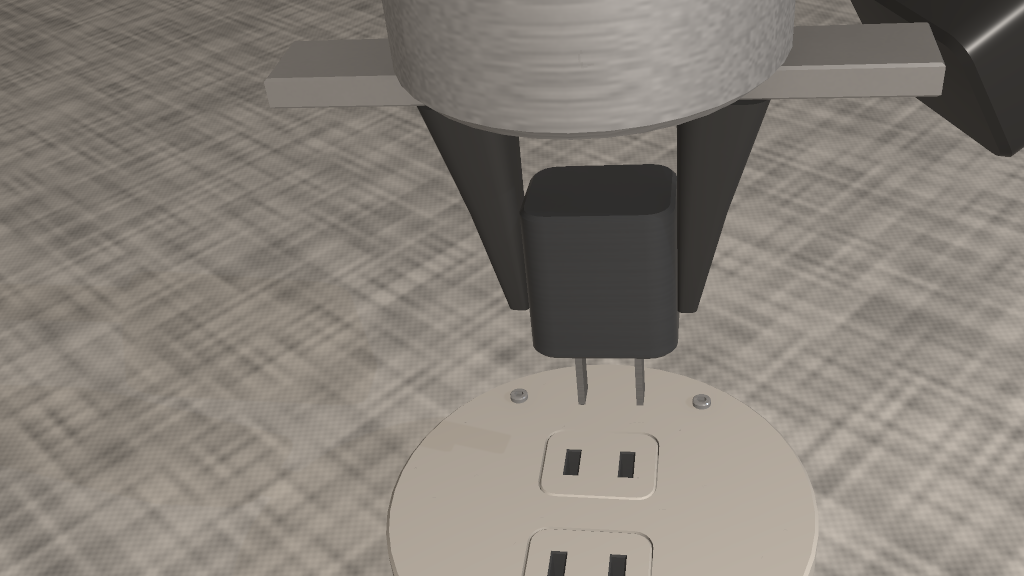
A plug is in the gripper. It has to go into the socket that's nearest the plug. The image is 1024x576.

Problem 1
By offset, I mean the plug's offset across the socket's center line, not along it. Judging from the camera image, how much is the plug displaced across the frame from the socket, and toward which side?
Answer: 3.7 mm toward the right
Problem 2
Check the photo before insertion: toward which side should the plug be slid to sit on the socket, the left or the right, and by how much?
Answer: The left, 3.7 mm
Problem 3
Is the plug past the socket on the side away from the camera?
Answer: No
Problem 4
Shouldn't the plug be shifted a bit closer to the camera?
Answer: No
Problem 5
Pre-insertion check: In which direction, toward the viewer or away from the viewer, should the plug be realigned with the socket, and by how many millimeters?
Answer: Away from the viewer, 1.2 mm
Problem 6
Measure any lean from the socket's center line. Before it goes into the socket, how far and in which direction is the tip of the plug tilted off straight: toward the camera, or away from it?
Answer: 6° toward the camera
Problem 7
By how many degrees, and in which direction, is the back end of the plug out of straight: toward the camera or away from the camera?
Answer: 6°, away from the camera
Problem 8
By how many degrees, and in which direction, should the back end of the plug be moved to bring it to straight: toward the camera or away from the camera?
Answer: 6°, toward the camera
